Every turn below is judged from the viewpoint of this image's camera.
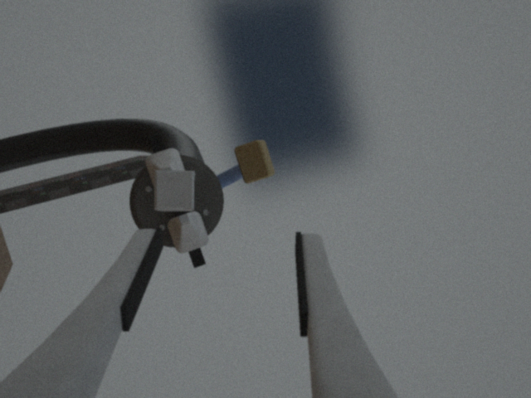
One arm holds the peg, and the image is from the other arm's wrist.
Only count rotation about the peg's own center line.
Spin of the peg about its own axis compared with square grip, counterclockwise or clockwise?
Clockwise
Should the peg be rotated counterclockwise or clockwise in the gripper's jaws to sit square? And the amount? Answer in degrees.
Counterclockwise, 19.6°
